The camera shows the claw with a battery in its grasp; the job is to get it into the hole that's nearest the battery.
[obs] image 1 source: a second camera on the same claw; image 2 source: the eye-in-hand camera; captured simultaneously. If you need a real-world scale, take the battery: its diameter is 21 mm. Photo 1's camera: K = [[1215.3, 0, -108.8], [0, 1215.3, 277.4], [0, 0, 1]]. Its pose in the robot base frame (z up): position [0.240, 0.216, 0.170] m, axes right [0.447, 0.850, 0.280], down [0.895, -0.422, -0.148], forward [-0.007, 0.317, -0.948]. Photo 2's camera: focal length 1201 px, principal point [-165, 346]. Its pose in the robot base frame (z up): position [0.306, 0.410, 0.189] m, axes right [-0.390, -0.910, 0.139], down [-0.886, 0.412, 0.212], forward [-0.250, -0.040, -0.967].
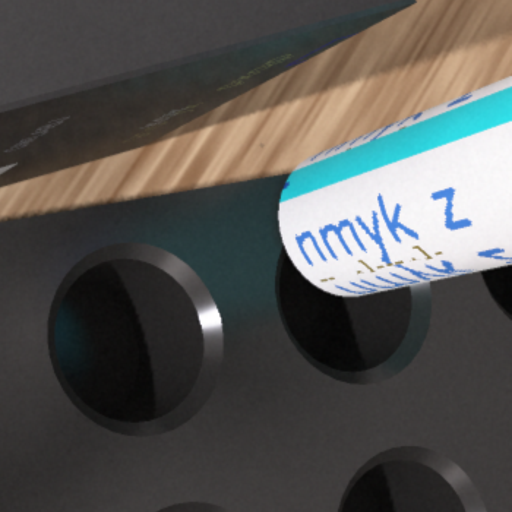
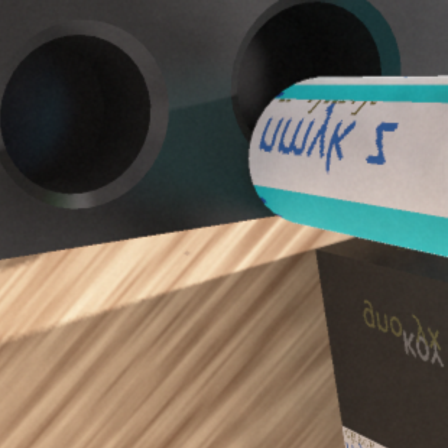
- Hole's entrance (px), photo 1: [354, 293]
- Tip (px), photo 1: [341, 223]
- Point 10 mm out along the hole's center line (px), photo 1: [403, 282]
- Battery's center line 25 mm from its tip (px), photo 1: [471, 184]
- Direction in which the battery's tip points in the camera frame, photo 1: [-0.28, 0.15, 0.95]
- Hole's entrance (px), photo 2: [316, 81]
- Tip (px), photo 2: [316, 152]
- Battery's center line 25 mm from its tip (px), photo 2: [423, 163]
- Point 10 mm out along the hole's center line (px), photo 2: [356, 81]
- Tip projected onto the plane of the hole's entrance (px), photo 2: [316, 152]
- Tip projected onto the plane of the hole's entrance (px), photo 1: [341, 223]
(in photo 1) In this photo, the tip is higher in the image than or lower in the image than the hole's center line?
Higher
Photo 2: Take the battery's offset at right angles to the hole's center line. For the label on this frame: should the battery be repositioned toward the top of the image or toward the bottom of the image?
Top
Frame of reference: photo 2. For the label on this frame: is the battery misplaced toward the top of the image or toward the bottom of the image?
Bottom
